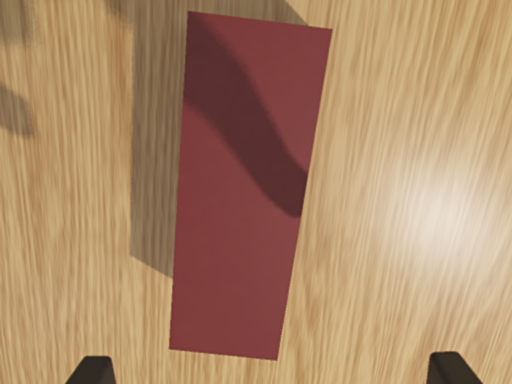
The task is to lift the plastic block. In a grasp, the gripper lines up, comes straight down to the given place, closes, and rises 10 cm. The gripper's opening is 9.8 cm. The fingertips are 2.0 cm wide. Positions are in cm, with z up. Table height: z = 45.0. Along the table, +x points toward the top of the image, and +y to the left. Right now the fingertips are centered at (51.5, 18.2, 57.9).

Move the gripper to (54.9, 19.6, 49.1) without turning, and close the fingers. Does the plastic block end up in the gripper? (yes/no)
yes

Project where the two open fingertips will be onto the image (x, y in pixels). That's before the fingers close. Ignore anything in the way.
(140, 189) and (341, 185)
